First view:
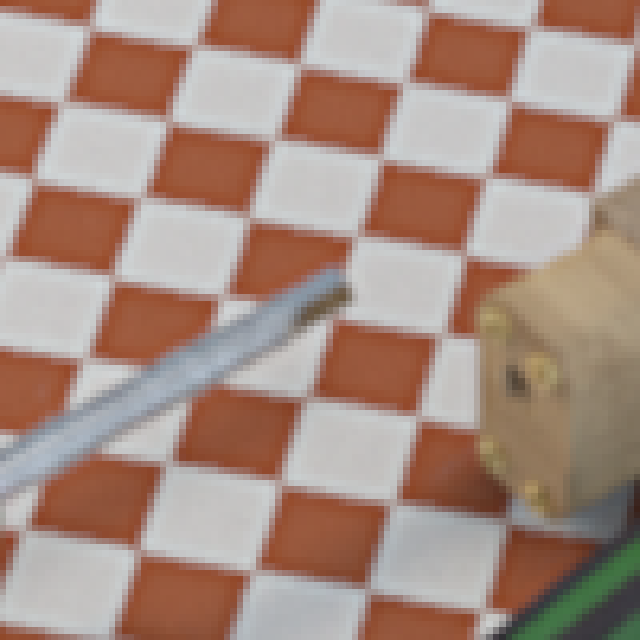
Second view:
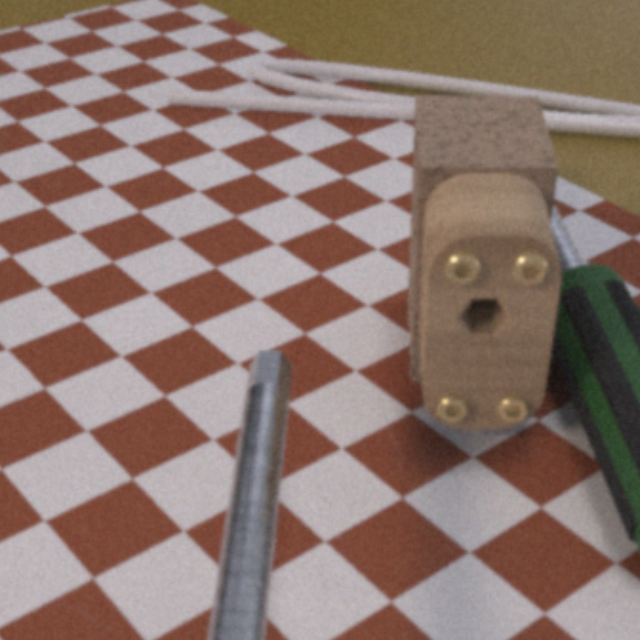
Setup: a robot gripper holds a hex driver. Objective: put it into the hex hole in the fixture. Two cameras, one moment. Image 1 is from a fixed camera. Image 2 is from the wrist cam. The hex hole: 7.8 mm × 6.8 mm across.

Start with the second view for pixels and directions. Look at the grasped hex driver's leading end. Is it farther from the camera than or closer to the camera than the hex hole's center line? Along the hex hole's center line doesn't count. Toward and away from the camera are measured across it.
Farther
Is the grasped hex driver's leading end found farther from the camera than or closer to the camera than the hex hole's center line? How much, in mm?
Farther, 6.0 mm
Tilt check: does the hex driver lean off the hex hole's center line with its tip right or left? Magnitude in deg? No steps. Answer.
0.0 deg
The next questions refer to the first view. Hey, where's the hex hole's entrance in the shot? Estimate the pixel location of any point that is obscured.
(517, 388)
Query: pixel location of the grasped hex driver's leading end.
(343, 286)
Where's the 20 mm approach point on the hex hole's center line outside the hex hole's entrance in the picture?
(409, 451)
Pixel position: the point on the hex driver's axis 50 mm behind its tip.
(67, 439)
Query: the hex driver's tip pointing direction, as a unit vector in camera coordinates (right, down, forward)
[0.74, -0.49, 0.46]
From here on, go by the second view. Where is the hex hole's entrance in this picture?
(484, 318)
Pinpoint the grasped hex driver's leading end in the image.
(271, 363)
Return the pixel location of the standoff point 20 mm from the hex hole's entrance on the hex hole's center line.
(494, 390)
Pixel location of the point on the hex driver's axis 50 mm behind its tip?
(243, 583)
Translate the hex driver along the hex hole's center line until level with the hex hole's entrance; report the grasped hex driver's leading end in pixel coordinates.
(273, 348)
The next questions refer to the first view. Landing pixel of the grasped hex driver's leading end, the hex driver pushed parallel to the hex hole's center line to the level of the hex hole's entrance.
(367, 272)
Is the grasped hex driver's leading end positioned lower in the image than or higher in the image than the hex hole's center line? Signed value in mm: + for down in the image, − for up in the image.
-25.8
